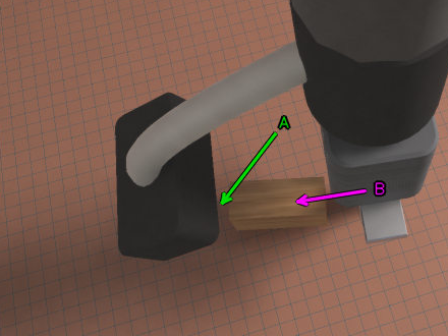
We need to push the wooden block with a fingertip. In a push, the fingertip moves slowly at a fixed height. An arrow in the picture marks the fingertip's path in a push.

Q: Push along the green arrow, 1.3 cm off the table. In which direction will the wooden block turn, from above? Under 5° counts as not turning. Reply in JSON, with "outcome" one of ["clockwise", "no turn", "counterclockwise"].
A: {"outcome": "counterclockwise"}
